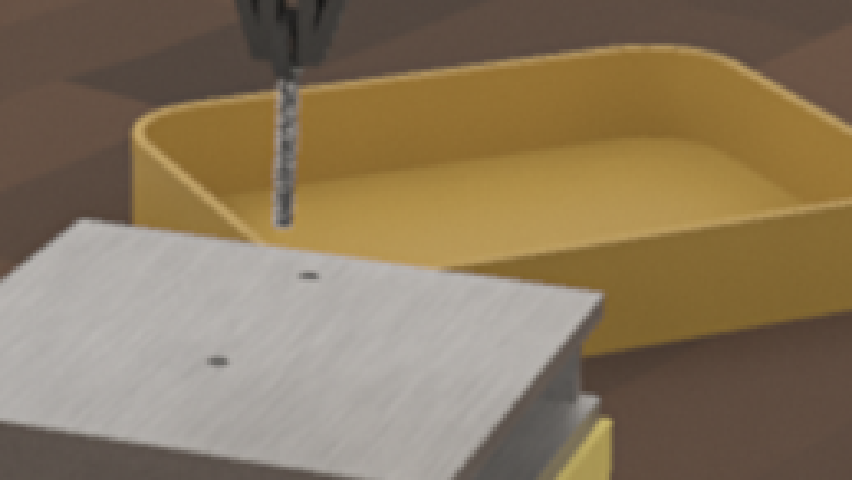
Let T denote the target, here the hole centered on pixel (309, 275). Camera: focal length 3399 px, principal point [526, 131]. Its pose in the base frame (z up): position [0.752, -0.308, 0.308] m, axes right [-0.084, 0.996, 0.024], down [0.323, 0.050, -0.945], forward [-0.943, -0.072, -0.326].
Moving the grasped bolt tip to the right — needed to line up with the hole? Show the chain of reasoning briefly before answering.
Tip at [282, 225], hole at [309, 275]
Gap along the axis ≈ 18.4 mm
Pushed straight in, it lands at [282, 316]
Its miss has a component of 26.6 px to the left
Scale that way ≈ 5.22 px/mm
Offset = 26.6 / 5.22 = 5.1 mm
=> yes
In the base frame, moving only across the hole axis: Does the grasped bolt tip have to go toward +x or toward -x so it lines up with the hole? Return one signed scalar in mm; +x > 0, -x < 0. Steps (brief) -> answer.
Move to the right ≈ 5.1 mm, along [-0.15, 0.99, 0.00]
Move away from the viewer ≈ 21.1 mm, along [-0.99, -0.15, 0.00]
x: 5.1 × -0.15 + 21.1 × -0.99 = -21.7 mm
=> -21.7
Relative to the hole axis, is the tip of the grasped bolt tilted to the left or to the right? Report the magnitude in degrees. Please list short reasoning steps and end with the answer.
Tip at [282, 225]
30 mm back along its center line: [289, 74]
If it were straight, that would be at [282, 73]
The difference has a component of 6.7 px to the right
At about 5.44 px/mm, that's 6.7 / 5.44 = 1.2 mm
Its rear end leans asin(1.2 / 30) = 2° that way, so its tip points to the left
=> left, 2 degrees
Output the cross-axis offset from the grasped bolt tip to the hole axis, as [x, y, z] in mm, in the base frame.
[-21.7, 1.9, 0.0]
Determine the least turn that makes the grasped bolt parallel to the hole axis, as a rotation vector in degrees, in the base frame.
[2, -1, 0]
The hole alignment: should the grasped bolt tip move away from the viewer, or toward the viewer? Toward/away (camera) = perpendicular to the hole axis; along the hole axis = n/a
away
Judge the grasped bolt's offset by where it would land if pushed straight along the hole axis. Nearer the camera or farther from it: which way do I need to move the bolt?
Farther from it.
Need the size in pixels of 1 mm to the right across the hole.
5.1
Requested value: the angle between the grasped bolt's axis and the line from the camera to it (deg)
68 degrees
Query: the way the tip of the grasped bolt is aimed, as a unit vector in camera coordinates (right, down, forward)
[-0.07, 0.94, 0.34]
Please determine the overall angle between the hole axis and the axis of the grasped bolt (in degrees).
3 degrees
